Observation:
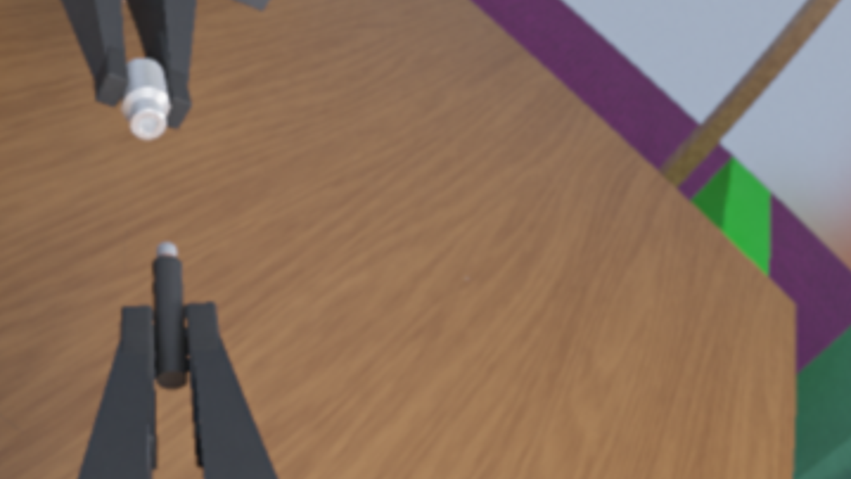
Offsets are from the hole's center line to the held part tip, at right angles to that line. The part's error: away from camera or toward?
Away from the camera.
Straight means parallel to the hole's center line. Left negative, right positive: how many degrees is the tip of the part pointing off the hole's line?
4°
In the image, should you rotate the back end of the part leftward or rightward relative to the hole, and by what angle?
Rightward, 4°
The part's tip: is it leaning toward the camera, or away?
toward
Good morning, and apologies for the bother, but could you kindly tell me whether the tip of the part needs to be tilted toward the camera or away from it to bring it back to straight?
Away
